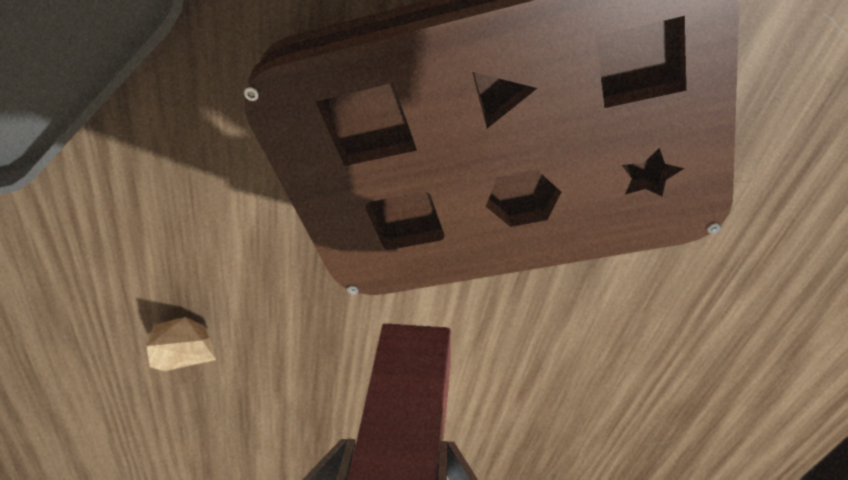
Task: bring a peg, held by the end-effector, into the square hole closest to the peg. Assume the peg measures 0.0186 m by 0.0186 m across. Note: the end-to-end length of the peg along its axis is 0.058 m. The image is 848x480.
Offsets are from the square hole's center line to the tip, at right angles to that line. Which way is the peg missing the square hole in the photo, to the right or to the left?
It's missing it to the right.
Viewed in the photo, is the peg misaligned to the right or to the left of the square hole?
Right
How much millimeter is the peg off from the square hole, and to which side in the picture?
6.1 mm to the right
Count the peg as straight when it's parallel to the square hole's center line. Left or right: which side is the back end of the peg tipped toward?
Left
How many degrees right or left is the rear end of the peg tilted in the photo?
4° left.
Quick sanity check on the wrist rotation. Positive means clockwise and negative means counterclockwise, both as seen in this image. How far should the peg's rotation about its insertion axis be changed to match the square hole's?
-15°
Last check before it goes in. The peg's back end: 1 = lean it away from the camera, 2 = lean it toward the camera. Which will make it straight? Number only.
1
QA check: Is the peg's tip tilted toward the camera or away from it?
The tip is tilted 5° away from the camera.
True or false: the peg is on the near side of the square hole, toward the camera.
False
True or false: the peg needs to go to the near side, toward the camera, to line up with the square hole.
True
